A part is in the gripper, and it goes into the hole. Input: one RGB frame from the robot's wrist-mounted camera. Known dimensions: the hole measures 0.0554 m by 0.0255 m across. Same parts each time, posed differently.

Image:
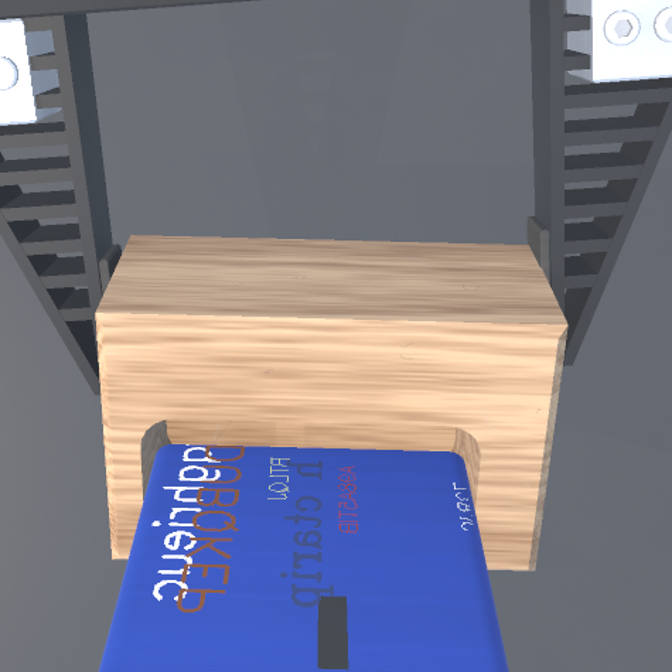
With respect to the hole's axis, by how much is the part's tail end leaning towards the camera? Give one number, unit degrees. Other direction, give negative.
0

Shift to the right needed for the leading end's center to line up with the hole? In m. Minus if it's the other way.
0.0000
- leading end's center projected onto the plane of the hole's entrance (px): (309, 488)
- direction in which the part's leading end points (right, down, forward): [0.02, -0.40, 0.92]

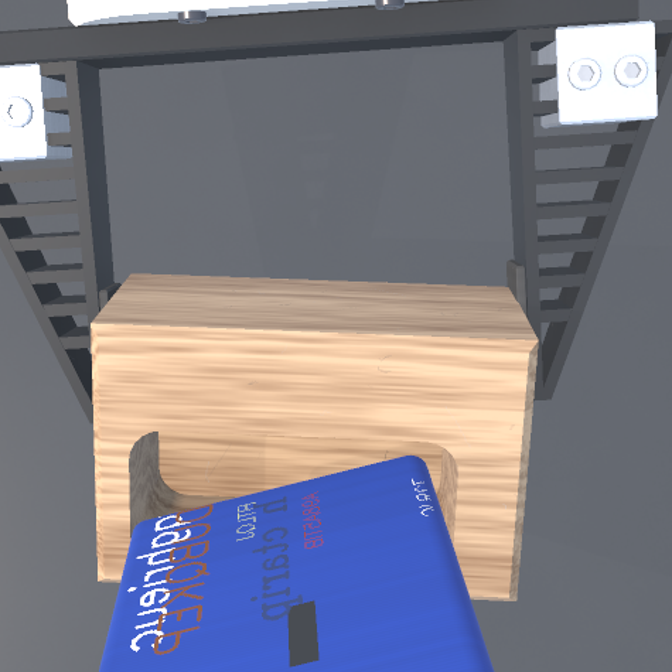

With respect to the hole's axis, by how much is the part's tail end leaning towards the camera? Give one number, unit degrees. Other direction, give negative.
0

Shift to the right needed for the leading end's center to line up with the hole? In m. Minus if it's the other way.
-0.0004
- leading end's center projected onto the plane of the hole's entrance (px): (291, 524)
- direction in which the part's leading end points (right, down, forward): [-0.03, -0.26, 0.96]

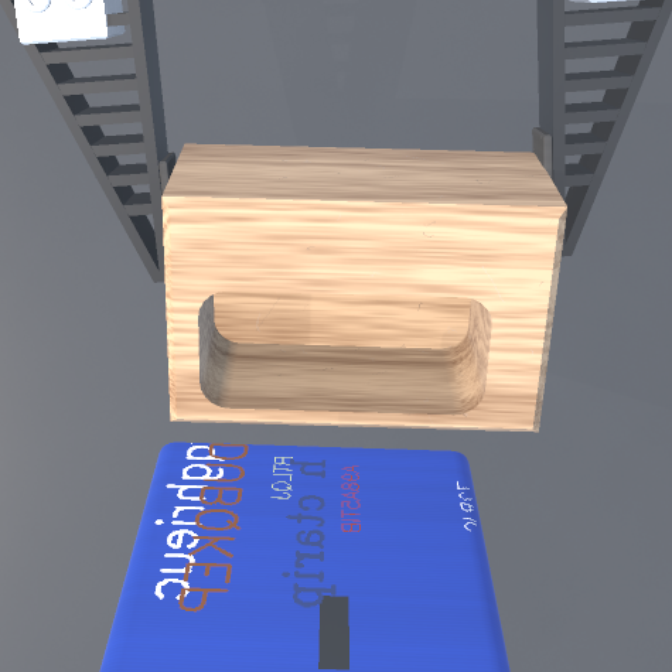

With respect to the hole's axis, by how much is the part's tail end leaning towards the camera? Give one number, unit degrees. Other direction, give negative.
0

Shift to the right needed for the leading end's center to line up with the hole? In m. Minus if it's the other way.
0.0053
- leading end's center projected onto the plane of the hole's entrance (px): (315, 385)
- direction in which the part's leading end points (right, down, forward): [0.03, -0.40, 0.91]

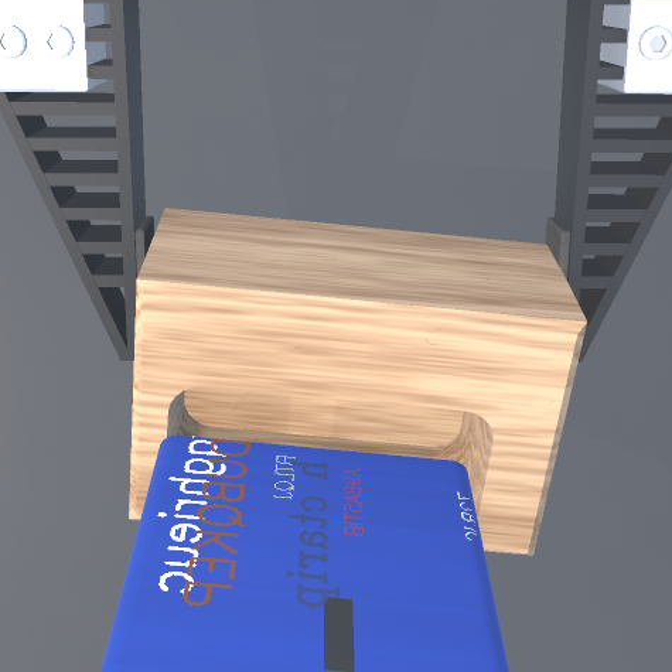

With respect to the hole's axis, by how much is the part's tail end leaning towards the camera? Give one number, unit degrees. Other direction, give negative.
0

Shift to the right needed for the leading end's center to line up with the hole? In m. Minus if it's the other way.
0.0028
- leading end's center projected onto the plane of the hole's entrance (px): (310, 460)
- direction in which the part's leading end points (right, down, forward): [0.02, -0.40, 0.92]

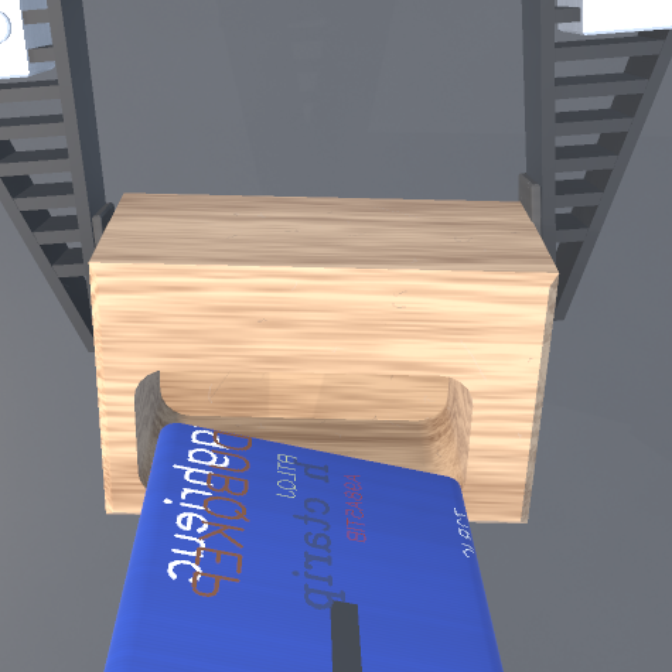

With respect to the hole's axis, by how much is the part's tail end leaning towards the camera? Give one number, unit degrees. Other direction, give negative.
0
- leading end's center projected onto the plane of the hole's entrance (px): (302, 476)
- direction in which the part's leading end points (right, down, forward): [0.00, -0.40, 0.92]

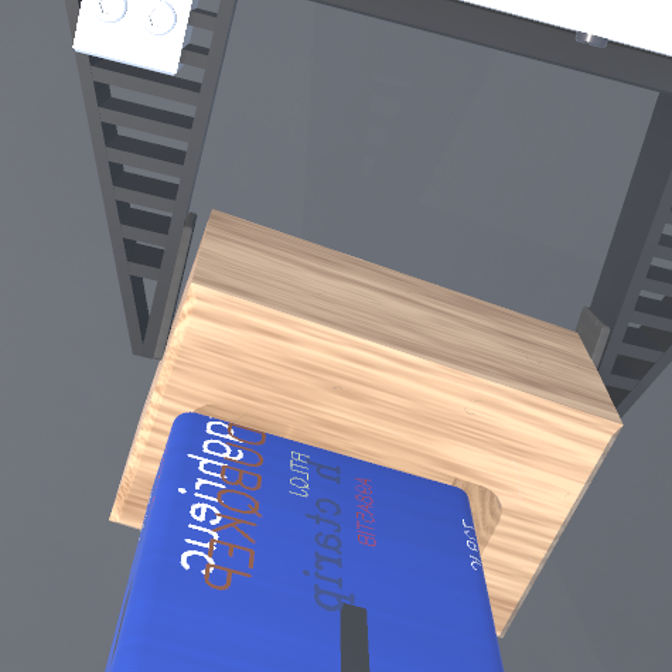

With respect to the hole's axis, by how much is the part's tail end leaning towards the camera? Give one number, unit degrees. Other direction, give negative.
0

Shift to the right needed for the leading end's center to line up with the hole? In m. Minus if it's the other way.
0.0034
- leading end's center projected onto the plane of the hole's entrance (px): (309, 486)
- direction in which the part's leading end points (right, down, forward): [0.02, -0.40, 0.92]

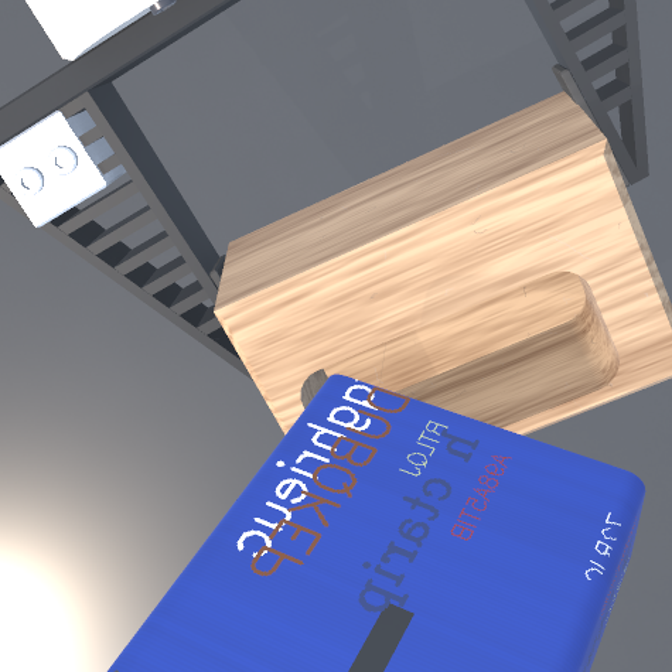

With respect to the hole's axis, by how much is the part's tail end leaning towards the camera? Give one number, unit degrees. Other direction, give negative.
-6

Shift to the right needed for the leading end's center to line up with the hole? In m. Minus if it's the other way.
0.0004
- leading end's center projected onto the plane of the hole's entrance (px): (452, 364)
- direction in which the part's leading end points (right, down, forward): [0.48, -0.54, 0.69]
